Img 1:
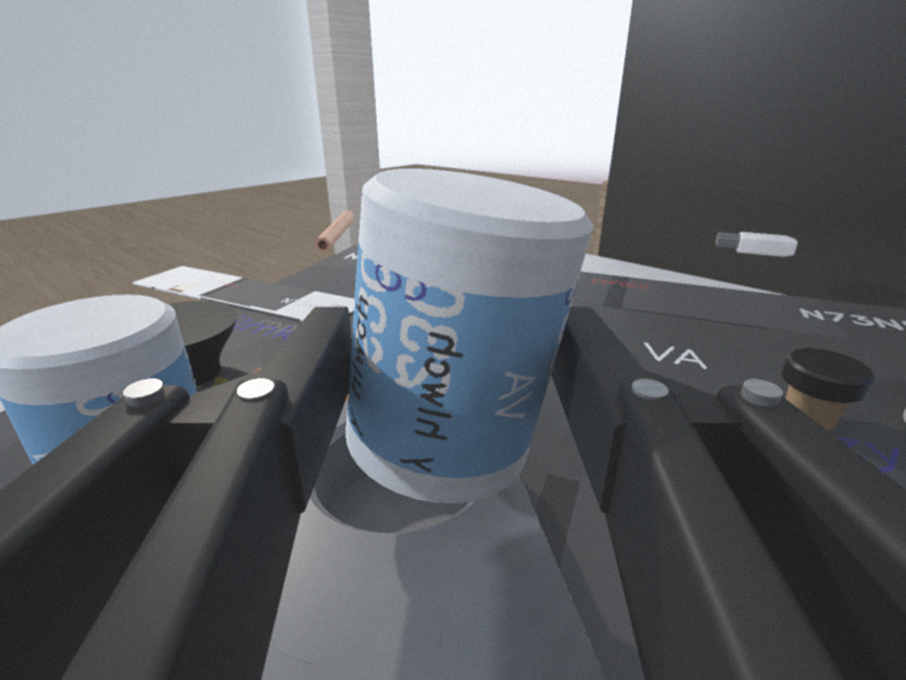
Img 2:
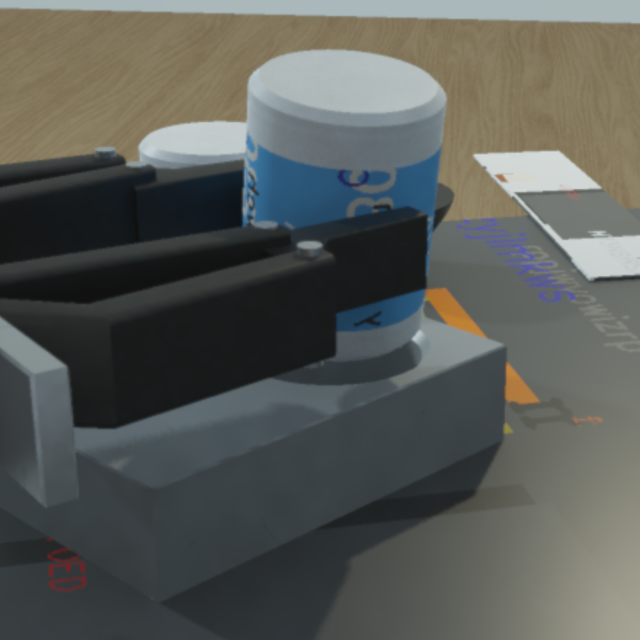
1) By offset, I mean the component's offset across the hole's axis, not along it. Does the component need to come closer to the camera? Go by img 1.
No.
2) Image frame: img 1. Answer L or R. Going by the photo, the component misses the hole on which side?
R
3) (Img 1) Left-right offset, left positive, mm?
-9.0 mm
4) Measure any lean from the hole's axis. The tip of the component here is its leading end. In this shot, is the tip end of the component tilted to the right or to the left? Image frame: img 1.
It's tilted to the left.
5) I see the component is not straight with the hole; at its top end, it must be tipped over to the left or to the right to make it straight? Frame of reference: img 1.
It must be tipped to the left.
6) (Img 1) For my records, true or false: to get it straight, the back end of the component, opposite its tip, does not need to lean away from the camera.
False
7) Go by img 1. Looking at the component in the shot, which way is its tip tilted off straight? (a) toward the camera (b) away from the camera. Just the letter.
b
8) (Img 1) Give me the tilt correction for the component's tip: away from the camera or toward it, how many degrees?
Toward the camera, 2°
